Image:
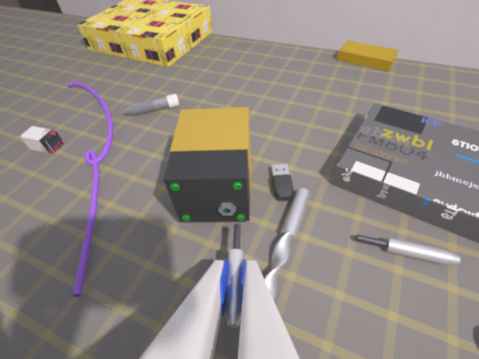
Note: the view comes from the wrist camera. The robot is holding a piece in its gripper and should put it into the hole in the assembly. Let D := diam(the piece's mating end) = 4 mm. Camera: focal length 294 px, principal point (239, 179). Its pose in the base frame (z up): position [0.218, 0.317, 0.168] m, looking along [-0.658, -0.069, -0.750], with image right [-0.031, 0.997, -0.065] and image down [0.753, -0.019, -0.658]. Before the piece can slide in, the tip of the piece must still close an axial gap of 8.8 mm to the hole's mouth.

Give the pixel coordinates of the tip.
(237, 224)

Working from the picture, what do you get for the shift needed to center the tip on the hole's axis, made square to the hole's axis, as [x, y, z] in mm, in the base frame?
[0.0, -6.6, 1.9]

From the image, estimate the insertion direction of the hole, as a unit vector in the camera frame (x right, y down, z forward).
[0.03, -0.75, 0.66]

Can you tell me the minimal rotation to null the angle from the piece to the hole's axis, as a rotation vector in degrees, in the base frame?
[0, 0, 0]

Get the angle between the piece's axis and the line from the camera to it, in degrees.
58

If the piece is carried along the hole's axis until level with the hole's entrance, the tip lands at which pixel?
(237, 212)

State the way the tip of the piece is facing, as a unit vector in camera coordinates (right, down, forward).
[0.03, -0.75, 0.66]

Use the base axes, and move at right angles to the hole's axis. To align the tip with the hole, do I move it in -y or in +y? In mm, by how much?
6.6 mm -y

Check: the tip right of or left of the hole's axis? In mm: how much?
6.8 mm right

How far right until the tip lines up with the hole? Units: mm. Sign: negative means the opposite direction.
-6.8

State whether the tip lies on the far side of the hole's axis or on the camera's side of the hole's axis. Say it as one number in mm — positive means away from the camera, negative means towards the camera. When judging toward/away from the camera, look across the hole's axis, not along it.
1.1
